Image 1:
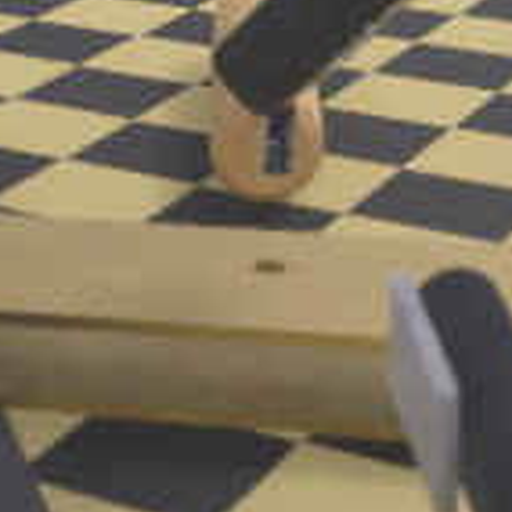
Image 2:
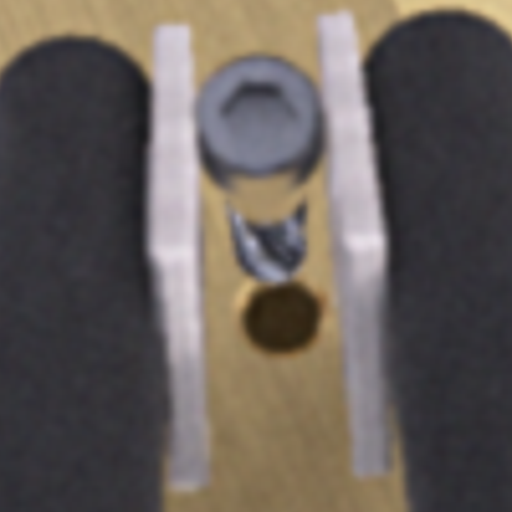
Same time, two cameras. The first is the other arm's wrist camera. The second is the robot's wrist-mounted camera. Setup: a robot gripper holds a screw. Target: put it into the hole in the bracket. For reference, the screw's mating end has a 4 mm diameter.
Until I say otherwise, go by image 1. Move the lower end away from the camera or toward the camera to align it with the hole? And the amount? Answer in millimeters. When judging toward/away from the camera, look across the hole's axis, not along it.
away, 0.5 mm

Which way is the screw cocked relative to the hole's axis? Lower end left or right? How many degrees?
right, 1°

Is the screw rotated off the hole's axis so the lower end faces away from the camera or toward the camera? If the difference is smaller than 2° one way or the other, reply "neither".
neither

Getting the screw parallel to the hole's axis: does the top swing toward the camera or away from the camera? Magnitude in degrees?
0°
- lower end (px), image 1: (277, 171)
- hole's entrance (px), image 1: (268, 265)
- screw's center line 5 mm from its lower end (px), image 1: (279, 134)
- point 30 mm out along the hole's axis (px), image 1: (283, 42)
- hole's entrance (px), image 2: (281, 313)
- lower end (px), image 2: (270, 248)
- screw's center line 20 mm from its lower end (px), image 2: (257, 115)
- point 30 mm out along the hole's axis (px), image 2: (271, 132)
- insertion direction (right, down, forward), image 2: [0.10, 0.29, 0.95]
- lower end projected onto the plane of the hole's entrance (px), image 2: (275, 321)
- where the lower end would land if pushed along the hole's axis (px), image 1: (270, 267)
